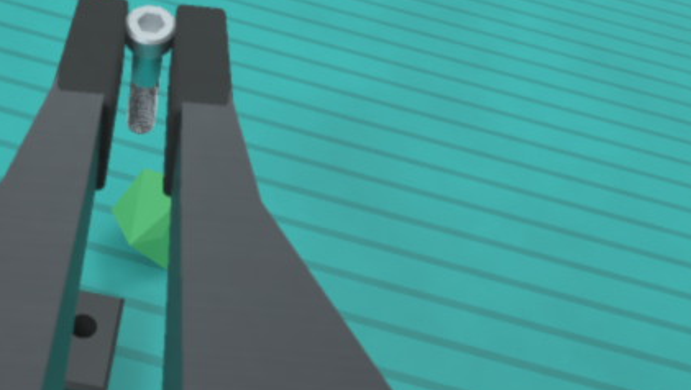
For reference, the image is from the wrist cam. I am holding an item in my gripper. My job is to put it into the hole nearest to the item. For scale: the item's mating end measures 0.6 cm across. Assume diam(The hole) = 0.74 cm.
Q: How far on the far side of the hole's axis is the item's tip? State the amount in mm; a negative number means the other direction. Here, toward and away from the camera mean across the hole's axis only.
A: -3.7

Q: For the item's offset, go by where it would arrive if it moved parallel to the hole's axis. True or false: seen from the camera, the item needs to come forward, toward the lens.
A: False

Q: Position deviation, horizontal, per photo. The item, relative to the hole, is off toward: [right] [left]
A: Right

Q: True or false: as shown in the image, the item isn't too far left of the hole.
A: True

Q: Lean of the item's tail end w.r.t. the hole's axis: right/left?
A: left

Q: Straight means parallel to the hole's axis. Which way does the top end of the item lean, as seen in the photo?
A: Left

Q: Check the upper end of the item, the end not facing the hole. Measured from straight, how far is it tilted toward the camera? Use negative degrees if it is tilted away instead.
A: 16°
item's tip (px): x=140, y=123
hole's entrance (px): x=83, y=326
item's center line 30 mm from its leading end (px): x=149, y=34
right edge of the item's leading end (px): x=154, y=125
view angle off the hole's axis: 37°
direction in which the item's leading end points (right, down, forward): [-0.13, 0.65, 0.75]
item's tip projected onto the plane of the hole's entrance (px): x=92, y=340
